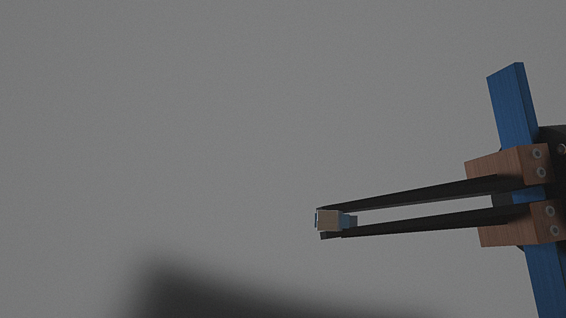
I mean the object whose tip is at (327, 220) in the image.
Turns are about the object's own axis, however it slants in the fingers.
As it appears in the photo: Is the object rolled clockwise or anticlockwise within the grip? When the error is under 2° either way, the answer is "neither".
Clockwise
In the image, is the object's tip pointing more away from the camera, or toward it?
Toward
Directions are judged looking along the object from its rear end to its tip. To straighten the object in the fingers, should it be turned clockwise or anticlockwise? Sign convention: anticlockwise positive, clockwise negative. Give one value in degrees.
-10.0
